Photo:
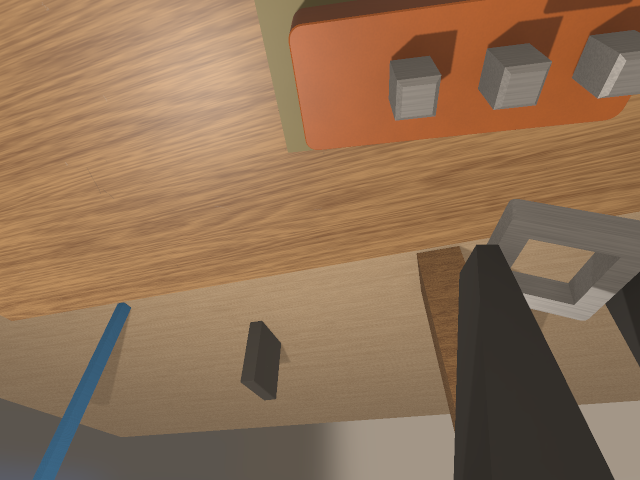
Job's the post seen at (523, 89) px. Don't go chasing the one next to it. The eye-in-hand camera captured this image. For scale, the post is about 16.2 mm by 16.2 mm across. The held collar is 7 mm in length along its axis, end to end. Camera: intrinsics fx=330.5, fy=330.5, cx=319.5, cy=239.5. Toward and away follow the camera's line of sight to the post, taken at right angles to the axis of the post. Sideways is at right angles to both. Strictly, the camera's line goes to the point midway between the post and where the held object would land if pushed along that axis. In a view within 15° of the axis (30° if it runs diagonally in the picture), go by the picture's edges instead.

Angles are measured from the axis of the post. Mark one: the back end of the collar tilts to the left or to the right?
left

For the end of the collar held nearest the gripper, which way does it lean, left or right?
left

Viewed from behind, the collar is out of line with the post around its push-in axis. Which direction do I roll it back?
Counterclockwise

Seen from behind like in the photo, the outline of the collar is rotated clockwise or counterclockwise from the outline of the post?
clockwise

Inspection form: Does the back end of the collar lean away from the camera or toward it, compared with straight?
The back end leans 15° toward the camera.

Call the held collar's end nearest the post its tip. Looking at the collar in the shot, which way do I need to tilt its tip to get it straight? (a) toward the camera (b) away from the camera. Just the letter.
a

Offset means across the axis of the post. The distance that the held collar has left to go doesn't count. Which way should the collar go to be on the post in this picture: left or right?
right

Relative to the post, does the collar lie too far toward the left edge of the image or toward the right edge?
It lies too far toward the left edge.

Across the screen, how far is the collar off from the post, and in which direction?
19 mm to the left
